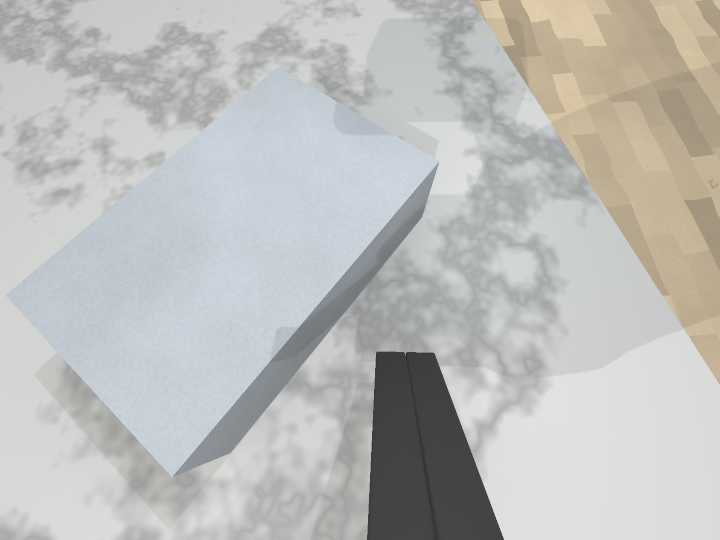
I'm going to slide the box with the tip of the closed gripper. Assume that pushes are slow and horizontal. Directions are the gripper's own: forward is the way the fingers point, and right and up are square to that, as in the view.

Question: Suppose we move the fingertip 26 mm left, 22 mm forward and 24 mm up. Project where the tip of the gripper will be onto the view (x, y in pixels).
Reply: [314, 255]

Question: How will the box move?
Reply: It slides, and turns counterclockwise by about 15° (seen from above).
